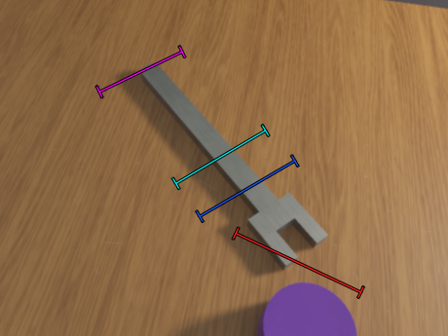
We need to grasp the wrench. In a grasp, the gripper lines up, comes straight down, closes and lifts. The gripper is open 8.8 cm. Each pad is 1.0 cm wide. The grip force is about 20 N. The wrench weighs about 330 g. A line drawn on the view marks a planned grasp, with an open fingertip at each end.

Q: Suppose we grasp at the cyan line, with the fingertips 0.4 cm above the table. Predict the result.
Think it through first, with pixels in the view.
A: Open fingertips: (175, 183) and (265, 130)
Way in: clear.
The fingers overlap it by 0.6 cm from their tips.
Width at the pads: 1.6 cm
Once gripped, the pads press on it head-on.
Weight: about 330 g
Center of mass: (222, 156), 0.1 cm horizontally from the middle of where it's gripped
The pads can hold that.
Answer: It's held firmly, and lifts cleanly.
